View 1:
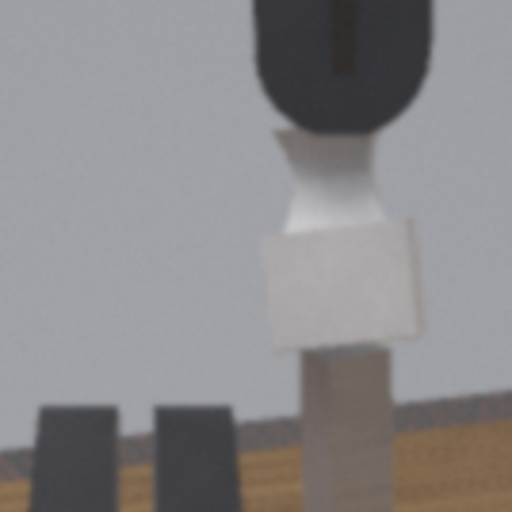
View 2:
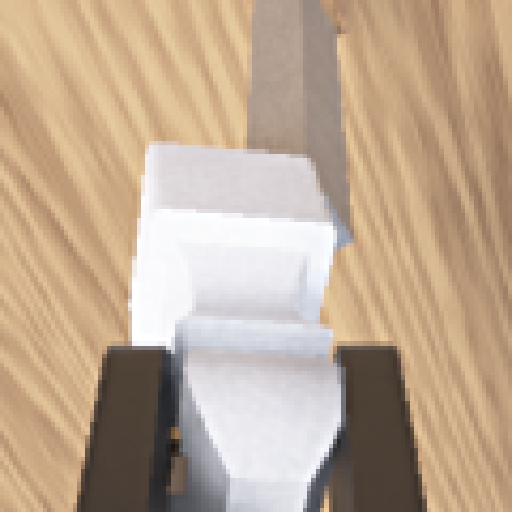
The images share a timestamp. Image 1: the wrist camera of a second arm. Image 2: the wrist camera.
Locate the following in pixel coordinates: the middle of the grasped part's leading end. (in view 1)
(351, 341)
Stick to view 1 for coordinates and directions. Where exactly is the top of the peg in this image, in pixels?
(345, 349)
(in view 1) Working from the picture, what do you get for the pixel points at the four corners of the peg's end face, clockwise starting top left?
(298, 350), (360, 341), (391, 348), (329, 357)
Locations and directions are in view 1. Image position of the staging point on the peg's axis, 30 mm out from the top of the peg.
(341, 147)
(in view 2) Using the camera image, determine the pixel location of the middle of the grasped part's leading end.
(219, 236)
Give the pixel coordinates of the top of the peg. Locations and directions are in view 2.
(299, 220)
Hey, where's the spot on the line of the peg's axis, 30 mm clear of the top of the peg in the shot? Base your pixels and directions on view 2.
(302, 385)
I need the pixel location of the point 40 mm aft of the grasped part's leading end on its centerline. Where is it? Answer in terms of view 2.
(254, 453)
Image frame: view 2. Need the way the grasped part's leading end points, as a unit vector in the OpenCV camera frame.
[-0.10, -0.56, 0.82]
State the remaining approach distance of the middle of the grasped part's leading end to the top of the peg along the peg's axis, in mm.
2.8 mm
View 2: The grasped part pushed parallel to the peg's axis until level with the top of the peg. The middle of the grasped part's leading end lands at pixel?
(220, 223)
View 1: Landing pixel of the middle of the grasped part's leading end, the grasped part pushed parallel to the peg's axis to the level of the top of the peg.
(352, 360)
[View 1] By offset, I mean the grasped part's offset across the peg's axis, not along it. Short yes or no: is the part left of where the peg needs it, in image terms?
No
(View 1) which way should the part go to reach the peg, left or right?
left
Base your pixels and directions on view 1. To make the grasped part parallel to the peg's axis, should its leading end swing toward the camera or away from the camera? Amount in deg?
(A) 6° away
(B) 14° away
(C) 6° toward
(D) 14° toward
A
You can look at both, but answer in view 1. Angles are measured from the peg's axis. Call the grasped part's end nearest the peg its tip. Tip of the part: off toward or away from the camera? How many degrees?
Toward, 6°
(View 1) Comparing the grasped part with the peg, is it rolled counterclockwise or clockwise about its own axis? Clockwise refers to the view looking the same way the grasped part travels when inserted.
Clockwise
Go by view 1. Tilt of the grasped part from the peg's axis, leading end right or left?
Right
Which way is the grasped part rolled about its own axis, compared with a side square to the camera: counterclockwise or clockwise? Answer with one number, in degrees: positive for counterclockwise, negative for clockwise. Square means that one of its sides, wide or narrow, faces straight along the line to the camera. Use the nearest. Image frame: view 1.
-5
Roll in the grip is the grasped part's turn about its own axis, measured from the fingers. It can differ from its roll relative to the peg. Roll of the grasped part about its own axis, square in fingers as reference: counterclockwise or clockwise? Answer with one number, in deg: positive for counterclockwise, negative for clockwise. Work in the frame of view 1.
-8
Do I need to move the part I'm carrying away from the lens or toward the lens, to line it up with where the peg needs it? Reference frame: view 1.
I need to move it away from the lens.
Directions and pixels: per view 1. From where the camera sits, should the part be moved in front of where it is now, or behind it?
behind
